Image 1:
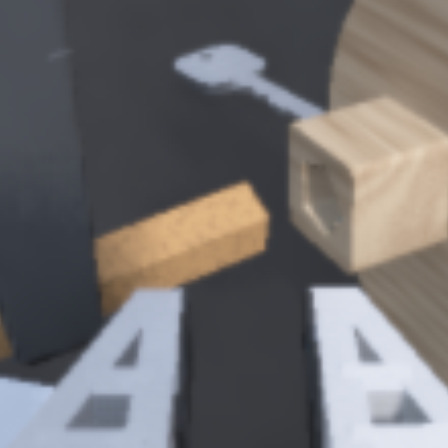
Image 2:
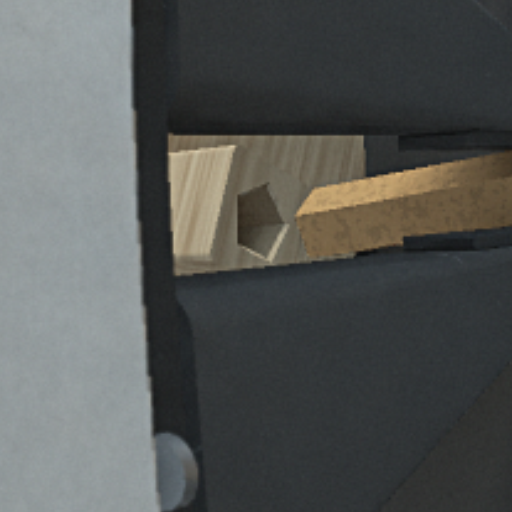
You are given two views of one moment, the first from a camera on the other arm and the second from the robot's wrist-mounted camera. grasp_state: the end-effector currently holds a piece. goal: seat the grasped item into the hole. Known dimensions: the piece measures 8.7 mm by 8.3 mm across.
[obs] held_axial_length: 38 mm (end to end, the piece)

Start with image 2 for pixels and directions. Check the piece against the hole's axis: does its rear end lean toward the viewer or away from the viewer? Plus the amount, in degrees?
away, 3 degrees

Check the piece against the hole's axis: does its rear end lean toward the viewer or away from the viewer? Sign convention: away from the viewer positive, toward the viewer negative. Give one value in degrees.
3

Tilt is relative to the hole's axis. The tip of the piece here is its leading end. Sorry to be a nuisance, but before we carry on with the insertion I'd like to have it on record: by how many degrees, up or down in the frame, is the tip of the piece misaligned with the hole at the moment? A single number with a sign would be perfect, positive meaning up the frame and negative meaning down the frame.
-5°

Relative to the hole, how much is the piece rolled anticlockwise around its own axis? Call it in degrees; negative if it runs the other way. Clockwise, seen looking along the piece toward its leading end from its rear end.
24

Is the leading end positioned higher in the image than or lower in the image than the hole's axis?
lower

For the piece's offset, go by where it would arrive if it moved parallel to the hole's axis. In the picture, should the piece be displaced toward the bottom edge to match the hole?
No
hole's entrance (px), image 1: [319, 198]
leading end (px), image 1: [251, 215]
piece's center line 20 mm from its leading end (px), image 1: [110, 270]
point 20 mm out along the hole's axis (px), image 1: [178, 243]
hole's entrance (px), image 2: [261, 221]
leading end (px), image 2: [316, 226]
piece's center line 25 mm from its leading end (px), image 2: [491, 195]
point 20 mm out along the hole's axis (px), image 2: [386, 212]
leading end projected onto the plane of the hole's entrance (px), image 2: [260, 230]
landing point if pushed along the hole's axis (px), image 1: [315, 194]
